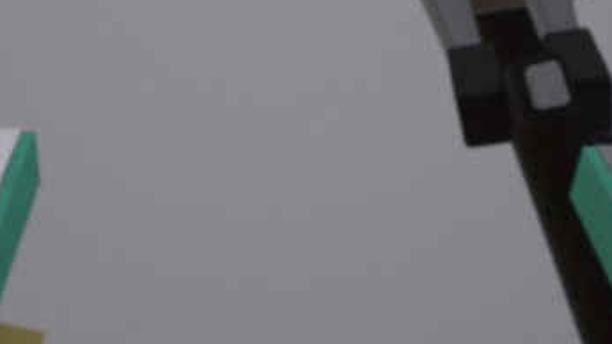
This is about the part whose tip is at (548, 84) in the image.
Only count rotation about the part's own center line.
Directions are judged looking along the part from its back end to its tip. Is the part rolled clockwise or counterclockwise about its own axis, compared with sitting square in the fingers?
clockwise
